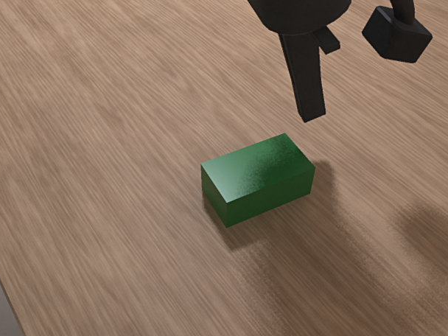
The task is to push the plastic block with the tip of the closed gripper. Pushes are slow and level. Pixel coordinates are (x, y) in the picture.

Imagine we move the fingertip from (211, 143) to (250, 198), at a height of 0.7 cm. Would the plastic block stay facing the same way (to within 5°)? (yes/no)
no
